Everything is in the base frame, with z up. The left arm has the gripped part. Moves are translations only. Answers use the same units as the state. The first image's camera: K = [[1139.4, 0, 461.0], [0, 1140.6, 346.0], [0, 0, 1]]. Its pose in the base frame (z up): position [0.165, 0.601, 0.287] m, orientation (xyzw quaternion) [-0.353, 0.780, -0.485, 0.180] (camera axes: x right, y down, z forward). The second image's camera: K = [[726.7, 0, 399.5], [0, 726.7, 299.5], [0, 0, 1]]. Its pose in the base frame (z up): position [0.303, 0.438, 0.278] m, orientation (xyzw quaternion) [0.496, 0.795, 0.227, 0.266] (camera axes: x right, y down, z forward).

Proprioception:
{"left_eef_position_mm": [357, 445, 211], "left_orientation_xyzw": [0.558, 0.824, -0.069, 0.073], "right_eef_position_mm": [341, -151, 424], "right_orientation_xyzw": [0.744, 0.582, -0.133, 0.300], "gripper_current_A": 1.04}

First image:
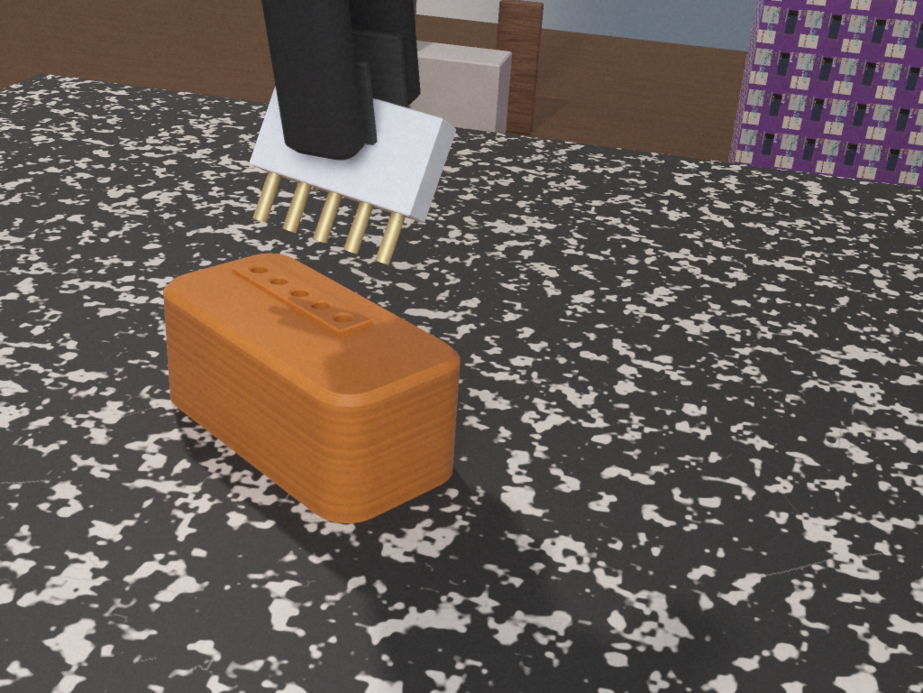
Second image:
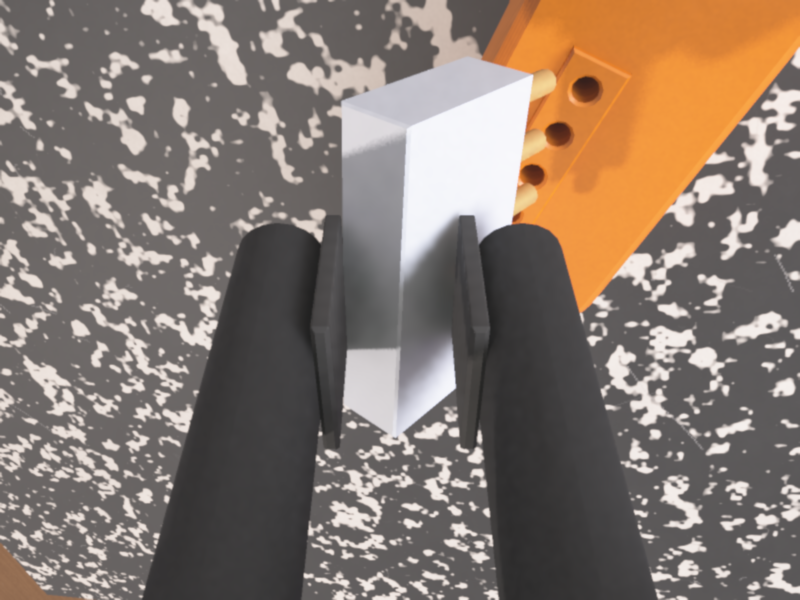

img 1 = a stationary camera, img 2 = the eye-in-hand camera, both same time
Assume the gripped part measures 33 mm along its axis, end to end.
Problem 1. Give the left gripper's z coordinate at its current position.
211
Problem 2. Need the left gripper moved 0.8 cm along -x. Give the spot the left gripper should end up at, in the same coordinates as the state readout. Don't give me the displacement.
[349, 445, 211]
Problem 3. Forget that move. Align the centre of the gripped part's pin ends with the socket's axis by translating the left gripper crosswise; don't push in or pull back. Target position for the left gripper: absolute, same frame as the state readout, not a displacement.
[362, 447, 211]
